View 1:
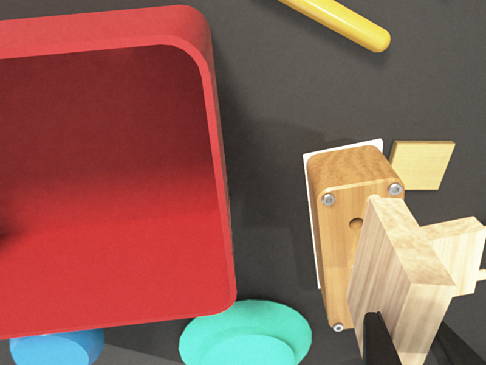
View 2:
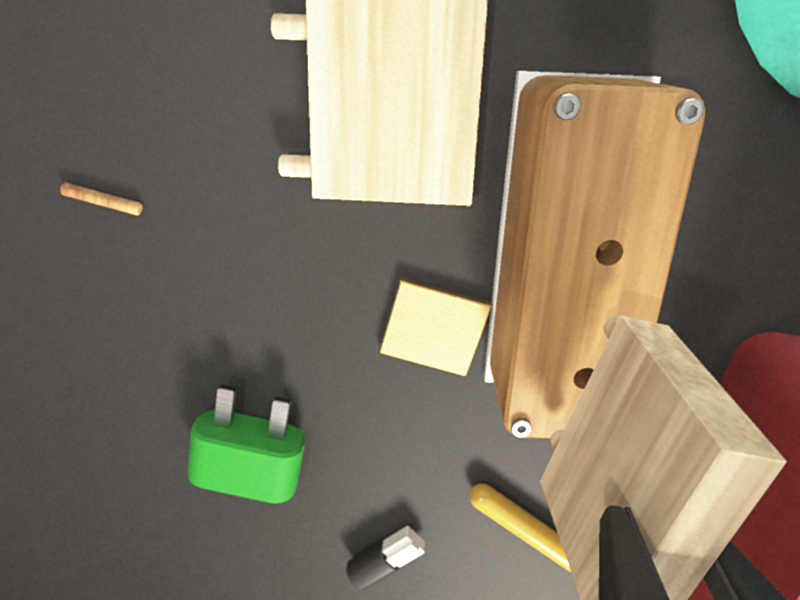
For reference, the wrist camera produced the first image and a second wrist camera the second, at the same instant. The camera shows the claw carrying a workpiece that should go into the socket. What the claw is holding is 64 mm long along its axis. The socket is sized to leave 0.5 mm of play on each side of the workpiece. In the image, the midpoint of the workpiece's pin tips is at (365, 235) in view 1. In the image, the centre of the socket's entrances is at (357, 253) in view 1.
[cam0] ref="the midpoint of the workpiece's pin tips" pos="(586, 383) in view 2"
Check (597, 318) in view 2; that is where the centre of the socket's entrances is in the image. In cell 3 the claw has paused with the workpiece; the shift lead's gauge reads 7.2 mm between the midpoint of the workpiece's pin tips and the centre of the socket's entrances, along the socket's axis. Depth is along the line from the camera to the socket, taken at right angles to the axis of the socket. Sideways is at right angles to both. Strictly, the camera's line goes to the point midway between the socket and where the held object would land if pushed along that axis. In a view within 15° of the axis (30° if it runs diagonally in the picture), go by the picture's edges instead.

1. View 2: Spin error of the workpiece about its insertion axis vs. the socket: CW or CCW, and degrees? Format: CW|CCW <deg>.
CW 12.4

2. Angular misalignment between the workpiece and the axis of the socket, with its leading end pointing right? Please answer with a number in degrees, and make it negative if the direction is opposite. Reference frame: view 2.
-0.1

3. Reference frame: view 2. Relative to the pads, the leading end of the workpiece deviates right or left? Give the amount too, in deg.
Left, 2.5°

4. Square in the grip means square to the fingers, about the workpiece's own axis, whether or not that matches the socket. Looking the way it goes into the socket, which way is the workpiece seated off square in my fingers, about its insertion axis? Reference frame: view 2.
Clockwise

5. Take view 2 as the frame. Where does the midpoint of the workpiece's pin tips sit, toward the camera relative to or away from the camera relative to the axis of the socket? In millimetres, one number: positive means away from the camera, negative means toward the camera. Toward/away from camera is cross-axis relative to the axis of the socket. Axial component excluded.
+13.9

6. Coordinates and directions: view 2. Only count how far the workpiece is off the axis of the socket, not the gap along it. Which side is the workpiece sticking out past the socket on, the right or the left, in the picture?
left

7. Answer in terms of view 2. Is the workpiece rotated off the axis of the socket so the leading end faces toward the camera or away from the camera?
Toward

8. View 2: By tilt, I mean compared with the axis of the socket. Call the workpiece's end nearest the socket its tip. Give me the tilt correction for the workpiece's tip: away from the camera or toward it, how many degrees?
Away from the camera, 4.3°
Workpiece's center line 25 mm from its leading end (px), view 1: (378, 270)
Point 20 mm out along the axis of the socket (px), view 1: (368, 281)
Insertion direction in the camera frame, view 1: [-0.01, -0.54, 0.84]
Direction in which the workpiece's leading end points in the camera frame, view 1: [0.04, -0.49, 0.87]
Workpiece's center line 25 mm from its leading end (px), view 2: (615, 438)
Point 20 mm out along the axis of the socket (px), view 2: (619, 350)
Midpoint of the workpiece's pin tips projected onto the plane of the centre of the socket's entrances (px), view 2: (579, 371)
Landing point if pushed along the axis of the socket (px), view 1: (361, 226)

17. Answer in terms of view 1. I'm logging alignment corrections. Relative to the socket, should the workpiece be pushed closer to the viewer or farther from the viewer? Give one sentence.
It should be pushed farther from the viewer.
